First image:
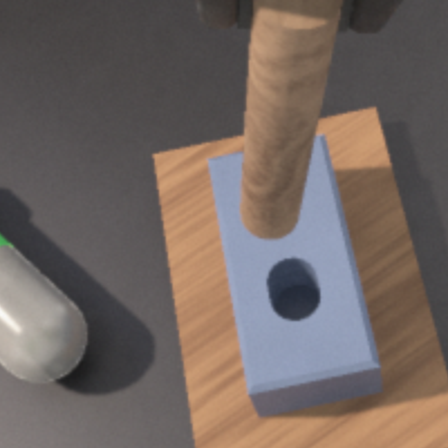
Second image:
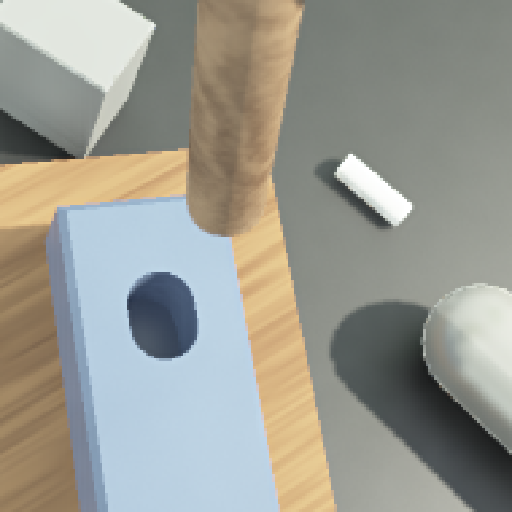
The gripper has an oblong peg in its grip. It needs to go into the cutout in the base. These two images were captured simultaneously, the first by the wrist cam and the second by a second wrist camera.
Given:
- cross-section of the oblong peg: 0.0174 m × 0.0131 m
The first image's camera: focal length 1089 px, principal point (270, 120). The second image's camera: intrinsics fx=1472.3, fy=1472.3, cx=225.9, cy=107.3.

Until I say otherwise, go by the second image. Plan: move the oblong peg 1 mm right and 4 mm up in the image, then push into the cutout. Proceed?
Not yet. That move goes the wrong way. Tilt the oblong peg's back end 9 degrees right and 3 degrees down in the image, pivoting on its lower end. Turn it 11 degrees counterclockwise, as seen from its back end. Move the oblong peg 1 mm right and 4 mm down in the image. Then push it straight in.
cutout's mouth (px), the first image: (293, 288)
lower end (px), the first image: (269, 202)
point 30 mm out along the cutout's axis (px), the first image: (282, 246)
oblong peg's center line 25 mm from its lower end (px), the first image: (276, 155)
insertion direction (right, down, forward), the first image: [0.11, 0.49, 0.86]
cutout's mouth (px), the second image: (162, 315)
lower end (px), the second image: (225, 187)
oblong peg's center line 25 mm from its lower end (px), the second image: (234, 121)
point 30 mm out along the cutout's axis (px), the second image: (190, 272)
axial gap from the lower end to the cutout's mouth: 64 mm
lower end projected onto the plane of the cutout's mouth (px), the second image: (159, 295)
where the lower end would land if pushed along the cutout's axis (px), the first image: (296, 303)
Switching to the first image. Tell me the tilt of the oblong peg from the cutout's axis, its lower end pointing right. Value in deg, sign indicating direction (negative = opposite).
-8
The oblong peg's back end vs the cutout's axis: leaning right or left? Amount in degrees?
8 degrees right
